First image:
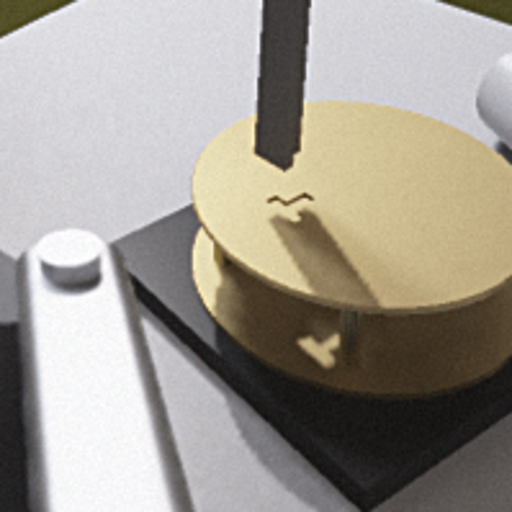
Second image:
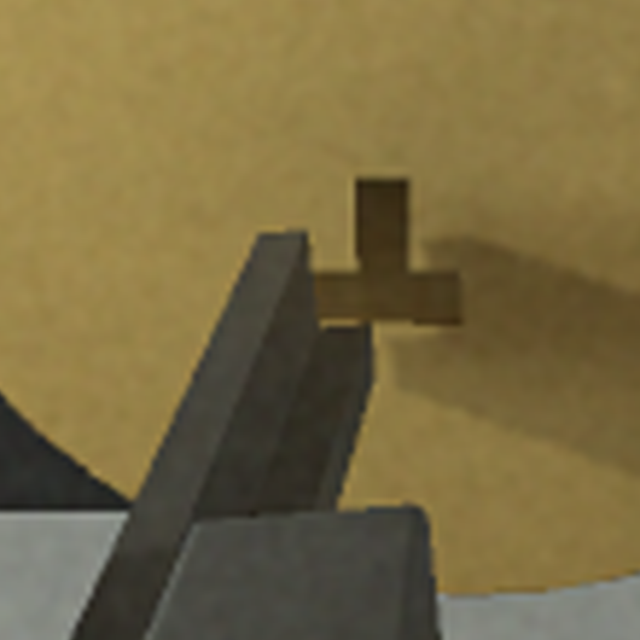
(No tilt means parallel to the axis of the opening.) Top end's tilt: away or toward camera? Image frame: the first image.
away
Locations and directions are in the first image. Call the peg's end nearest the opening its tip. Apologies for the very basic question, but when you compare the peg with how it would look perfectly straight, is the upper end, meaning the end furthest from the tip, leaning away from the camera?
Yes
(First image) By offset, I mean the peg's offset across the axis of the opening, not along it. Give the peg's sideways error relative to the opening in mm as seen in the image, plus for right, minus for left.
-3.2 mm
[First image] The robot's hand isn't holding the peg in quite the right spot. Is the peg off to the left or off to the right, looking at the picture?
It's off to the left.
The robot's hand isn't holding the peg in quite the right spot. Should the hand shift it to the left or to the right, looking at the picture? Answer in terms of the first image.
It should shift it to the right.
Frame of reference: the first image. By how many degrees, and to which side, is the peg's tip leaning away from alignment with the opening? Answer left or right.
2.6 degrees, left
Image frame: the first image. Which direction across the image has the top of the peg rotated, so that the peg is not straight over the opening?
Right
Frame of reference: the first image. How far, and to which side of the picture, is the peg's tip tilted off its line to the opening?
2.6° to the left
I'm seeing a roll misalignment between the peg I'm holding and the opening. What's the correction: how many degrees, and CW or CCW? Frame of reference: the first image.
5.5° CW
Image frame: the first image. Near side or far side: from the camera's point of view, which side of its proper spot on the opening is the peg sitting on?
Far side
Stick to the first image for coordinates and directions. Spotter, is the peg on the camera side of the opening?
No
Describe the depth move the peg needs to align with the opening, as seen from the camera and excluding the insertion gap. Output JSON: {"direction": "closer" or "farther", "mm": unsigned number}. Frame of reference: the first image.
{"direction": "closer", "mm": 3.6}
